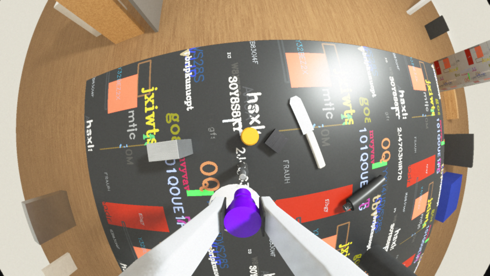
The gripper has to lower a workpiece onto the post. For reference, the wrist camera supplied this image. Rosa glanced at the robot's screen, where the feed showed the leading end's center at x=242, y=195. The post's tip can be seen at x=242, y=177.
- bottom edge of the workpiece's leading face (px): x=242, y=203
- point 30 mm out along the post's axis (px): x=242, y=183
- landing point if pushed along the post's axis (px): x=242, y=179
